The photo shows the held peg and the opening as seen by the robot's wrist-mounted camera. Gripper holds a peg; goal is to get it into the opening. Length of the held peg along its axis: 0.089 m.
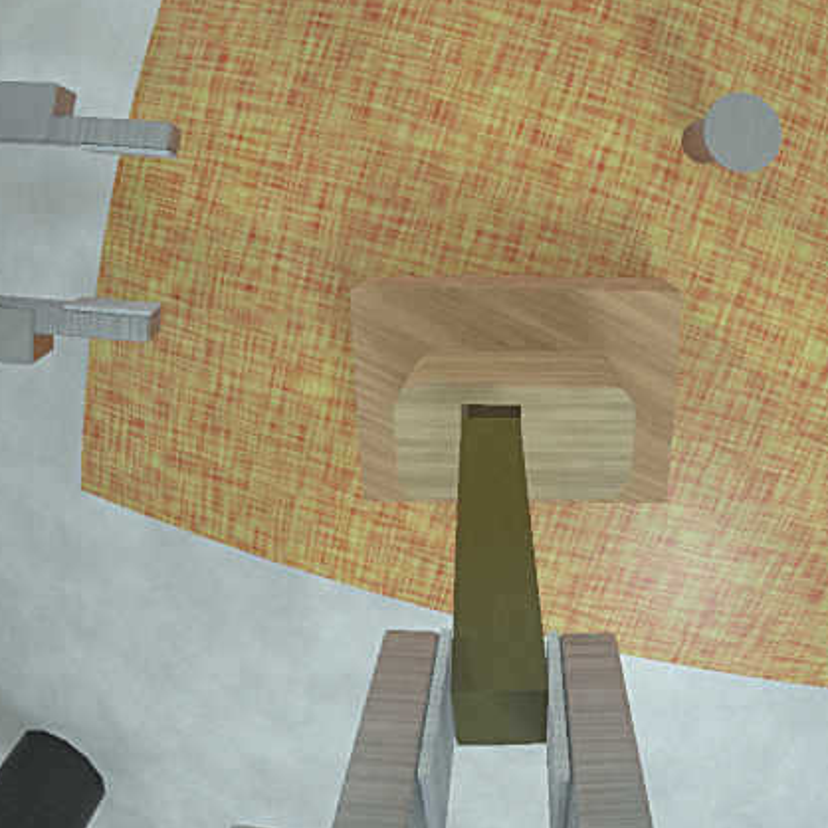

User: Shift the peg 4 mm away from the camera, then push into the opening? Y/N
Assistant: No. Tilt the peg's back end 4° left and 9° towards the camera, pivoting on its tip. Then make that move, and slide it straight in.
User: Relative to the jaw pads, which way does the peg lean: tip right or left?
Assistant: left
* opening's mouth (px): x=490, y=433
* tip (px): x=490, y=443
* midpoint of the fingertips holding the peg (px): x=500, y=675
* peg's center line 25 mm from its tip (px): x=492, y=497
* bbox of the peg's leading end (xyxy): [461, 417, 520, 467]
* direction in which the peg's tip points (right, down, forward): [-0.08, -0.44, 0.89]
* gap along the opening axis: 18 mm
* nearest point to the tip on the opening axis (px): x=487, y=456
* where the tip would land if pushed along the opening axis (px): x=493, y=420
